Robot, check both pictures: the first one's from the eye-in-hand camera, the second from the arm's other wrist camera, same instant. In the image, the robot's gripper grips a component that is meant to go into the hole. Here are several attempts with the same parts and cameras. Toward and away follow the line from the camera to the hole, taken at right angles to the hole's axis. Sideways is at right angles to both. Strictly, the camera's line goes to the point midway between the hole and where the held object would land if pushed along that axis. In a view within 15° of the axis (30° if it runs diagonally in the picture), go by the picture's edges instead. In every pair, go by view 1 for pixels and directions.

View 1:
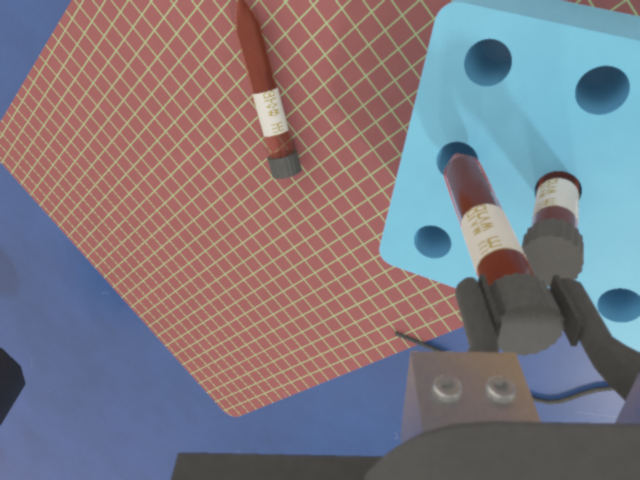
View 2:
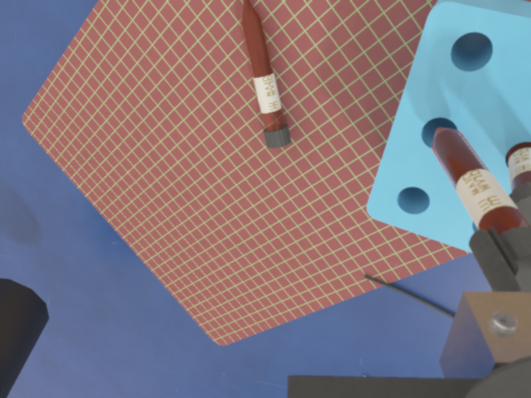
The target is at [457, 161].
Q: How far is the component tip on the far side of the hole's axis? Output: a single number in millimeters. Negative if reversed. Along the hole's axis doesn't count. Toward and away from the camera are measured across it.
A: -1.5
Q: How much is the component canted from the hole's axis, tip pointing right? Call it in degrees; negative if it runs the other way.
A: -22
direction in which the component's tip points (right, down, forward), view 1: [0.03, -0.57, 0.82]

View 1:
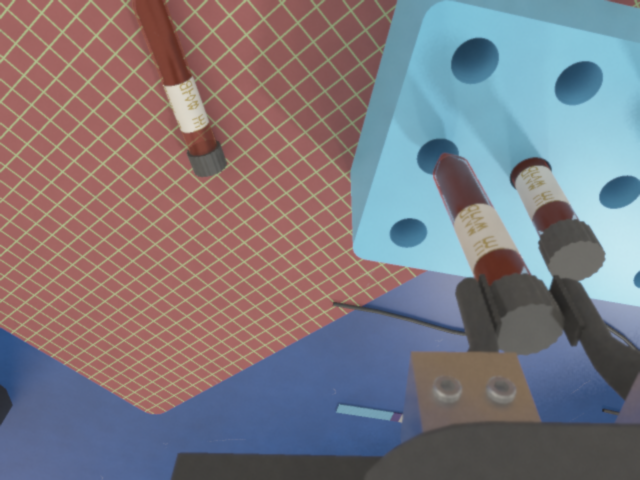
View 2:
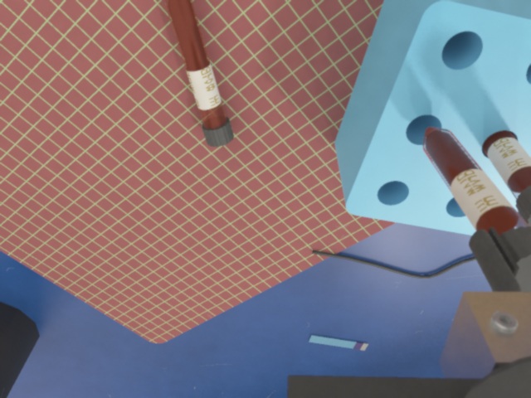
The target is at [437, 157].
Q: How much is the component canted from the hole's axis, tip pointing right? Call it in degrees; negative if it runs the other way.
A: -4
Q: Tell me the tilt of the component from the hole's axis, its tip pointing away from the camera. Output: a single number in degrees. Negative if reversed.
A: 2
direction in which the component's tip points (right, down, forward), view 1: [-0.03, -0.57, 0.82]

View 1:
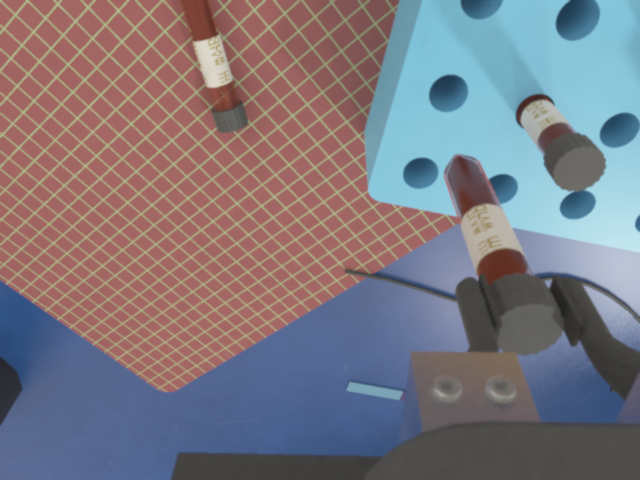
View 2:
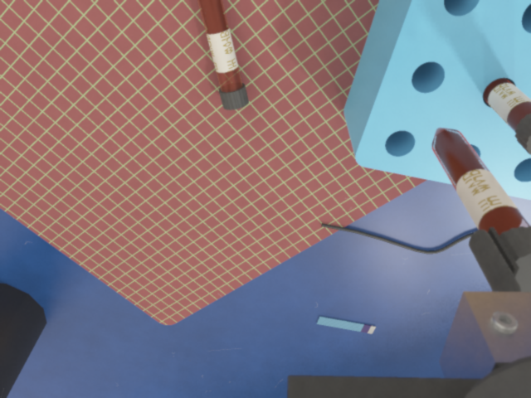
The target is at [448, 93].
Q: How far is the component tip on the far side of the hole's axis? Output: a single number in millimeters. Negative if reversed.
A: 11.1
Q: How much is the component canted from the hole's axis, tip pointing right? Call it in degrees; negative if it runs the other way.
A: -1
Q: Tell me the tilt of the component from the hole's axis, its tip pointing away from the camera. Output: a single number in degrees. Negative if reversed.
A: 0
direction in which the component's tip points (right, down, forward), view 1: [0.03, -0.57, 0.82]

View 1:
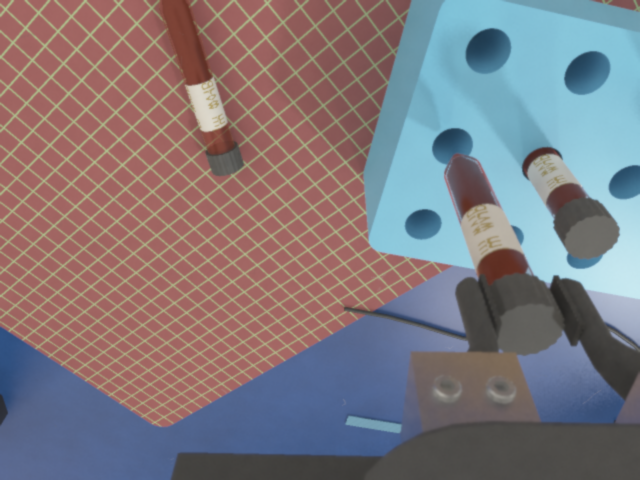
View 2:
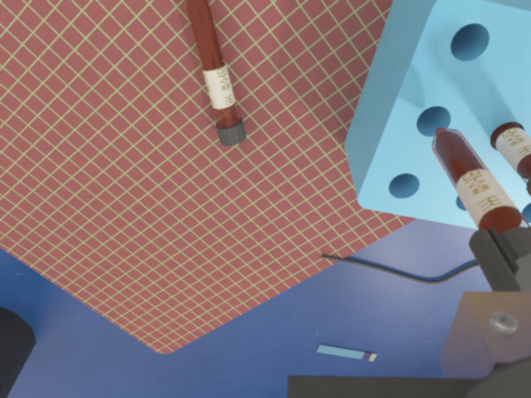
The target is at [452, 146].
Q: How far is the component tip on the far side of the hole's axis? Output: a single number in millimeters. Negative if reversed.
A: 0.0
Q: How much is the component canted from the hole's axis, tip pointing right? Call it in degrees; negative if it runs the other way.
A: 0
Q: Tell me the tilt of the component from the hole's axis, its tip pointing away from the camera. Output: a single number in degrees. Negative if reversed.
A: 0
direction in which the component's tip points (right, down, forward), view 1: [0.03, -0.57, 0.82]

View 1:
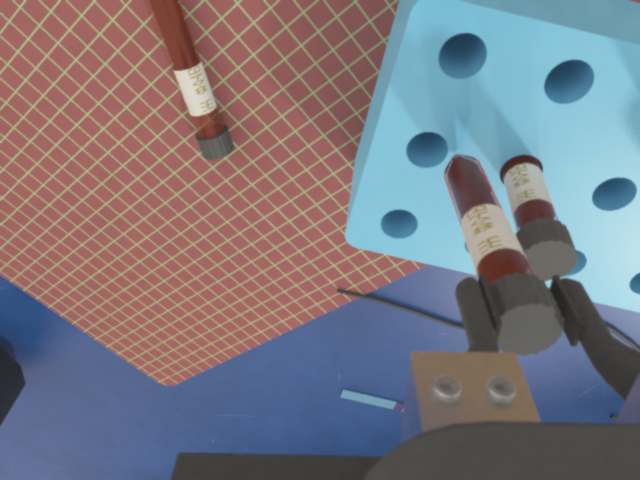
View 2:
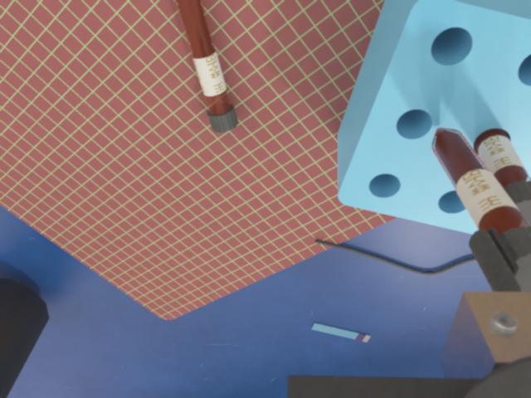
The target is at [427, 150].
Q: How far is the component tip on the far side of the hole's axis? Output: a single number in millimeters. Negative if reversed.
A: 2.9
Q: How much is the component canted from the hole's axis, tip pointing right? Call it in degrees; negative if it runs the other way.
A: -6
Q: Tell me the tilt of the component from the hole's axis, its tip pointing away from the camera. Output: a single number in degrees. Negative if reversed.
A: 4
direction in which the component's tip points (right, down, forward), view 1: [0.03, -0.57, 0.82]
